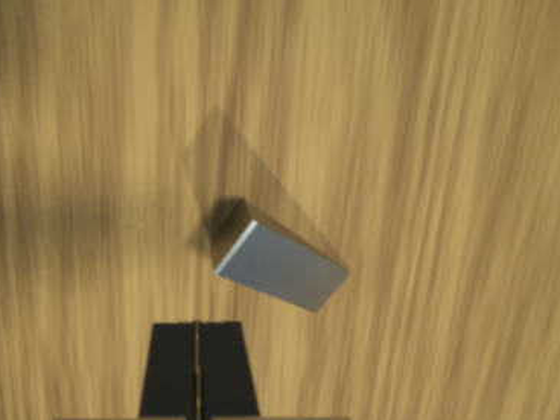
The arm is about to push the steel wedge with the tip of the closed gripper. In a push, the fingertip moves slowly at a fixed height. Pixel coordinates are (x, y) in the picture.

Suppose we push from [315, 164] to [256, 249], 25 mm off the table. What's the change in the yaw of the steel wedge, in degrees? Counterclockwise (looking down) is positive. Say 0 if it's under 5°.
30
